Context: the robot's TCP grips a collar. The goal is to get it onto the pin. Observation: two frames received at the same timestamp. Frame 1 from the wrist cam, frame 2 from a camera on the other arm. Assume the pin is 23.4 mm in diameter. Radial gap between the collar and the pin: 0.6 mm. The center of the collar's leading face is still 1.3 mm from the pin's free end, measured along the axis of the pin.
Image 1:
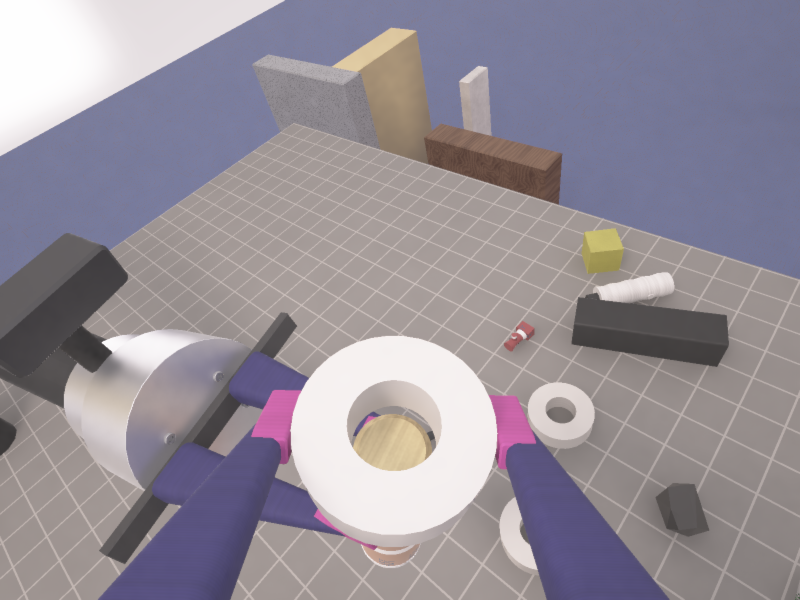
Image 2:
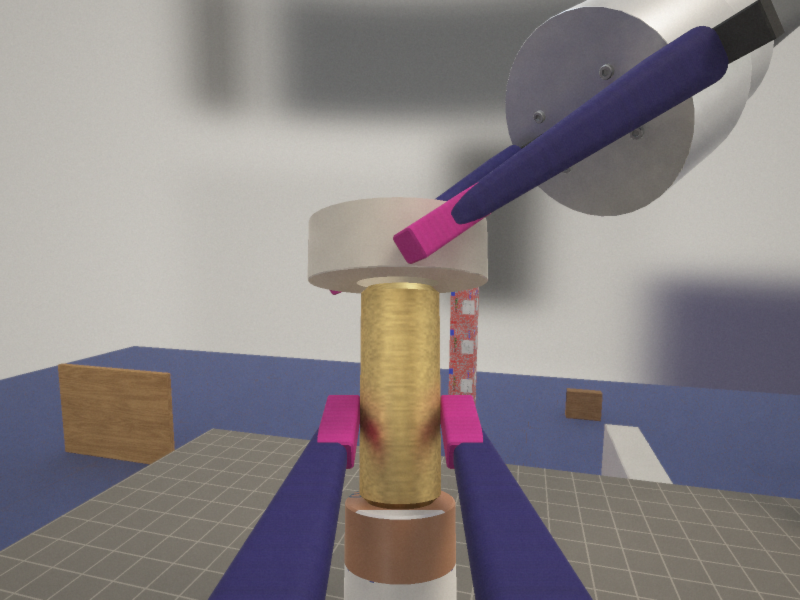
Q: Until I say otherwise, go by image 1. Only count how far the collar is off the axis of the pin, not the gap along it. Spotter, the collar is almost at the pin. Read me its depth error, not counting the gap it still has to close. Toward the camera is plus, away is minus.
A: -0.6 mm

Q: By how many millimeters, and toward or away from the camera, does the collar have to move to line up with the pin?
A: 0.6 mm toward the camera.

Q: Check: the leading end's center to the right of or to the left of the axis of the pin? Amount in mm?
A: Right, 0.3 mm

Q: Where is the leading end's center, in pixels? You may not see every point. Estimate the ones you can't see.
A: (393, 445)

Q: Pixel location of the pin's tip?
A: (392, 449)

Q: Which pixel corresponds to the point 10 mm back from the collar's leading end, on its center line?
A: (394, 433)

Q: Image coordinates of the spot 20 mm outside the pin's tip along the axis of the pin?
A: (393, 423)

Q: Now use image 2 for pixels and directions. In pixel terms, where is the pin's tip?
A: (400, 287)

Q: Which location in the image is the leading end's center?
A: (397, 283)

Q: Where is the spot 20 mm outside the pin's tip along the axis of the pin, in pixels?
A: (400, 222)

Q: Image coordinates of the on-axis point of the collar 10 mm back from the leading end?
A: (397, 250)

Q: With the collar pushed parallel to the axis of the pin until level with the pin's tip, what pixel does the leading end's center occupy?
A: (397, 287)

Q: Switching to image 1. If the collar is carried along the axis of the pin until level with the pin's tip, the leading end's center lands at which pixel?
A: (393, 447)

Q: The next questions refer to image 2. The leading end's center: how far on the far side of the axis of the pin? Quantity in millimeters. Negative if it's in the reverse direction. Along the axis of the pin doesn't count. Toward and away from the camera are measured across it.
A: 0.1
